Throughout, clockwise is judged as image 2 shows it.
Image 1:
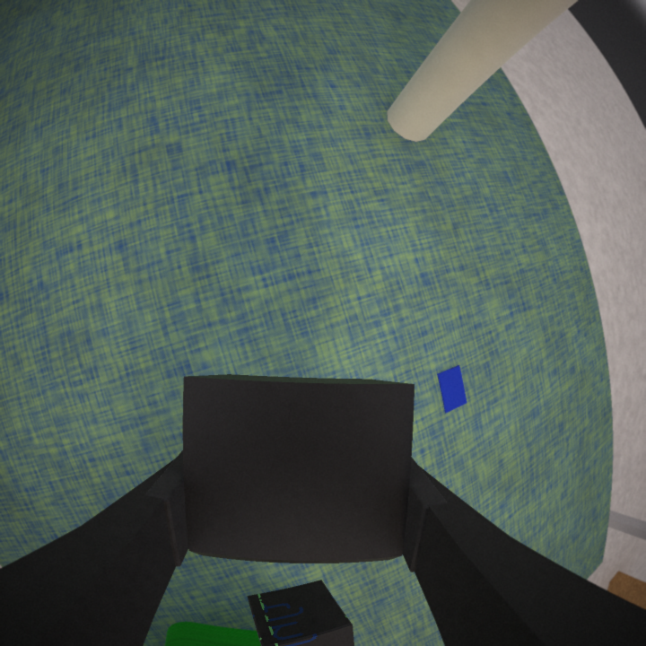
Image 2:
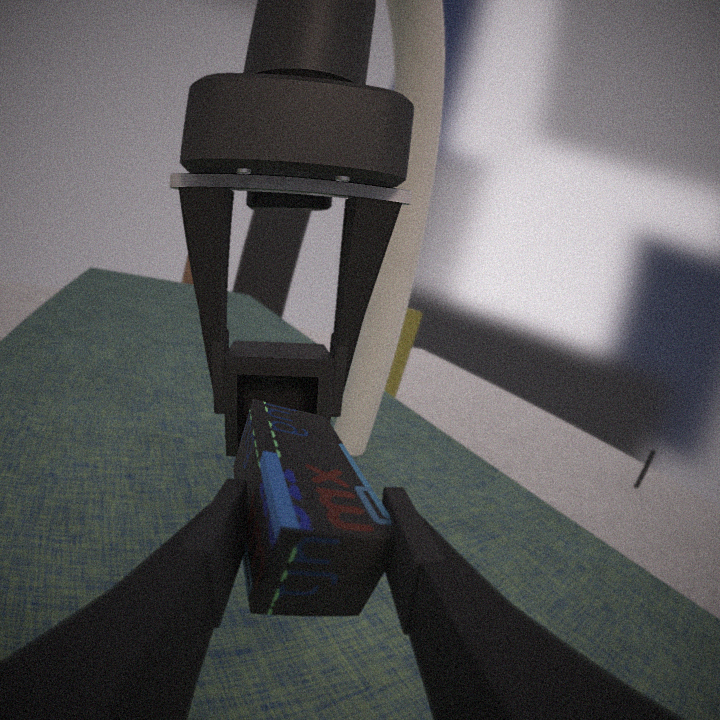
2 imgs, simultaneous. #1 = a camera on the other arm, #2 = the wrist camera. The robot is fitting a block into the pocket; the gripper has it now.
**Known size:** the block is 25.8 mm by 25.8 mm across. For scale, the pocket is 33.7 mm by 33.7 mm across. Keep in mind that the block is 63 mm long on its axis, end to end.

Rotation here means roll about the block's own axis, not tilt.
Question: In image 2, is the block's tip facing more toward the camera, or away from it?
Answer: away
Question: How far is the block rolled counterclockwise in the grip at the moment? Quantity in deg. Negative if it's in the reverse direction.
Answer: -17
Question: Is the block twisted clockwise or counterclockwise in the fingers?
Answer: clockwise
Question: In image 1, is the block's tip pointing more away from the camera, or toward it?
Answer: toward
